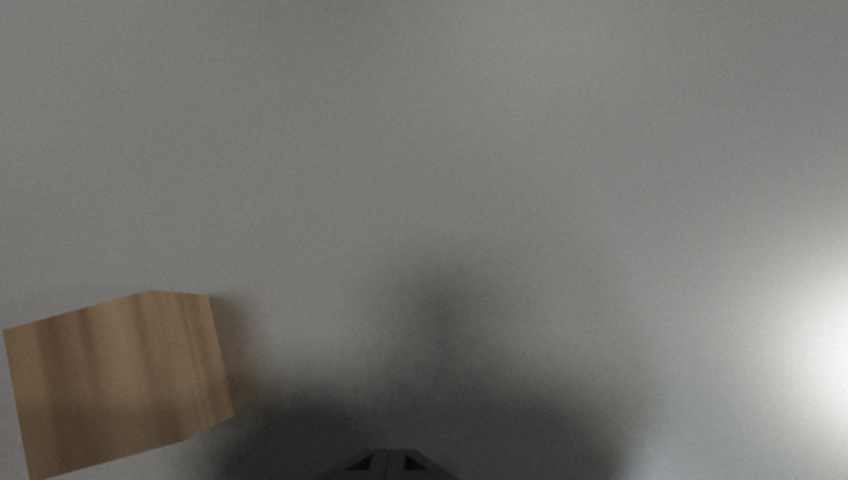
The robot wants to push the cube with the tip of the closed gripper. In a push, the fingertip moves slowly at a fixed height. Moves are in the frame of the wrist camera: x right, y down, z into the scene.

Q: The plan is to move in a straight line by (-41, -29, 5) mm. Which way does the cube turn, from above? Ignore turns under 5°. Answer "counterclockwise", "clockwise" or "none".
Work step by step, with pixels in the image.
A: The push goes from (390, 460) to (180, 302).
In the image, it goes mostly left.
The center of mass is at (129, 377).
The push's line passes above the center of mass.
Pushing left, above the center of mass, turns it counterclockwise.
Answer: counterclockwise

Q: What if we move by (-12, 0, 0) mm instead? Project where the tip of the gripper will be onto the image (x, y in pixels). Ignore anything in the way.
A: (328, 460)
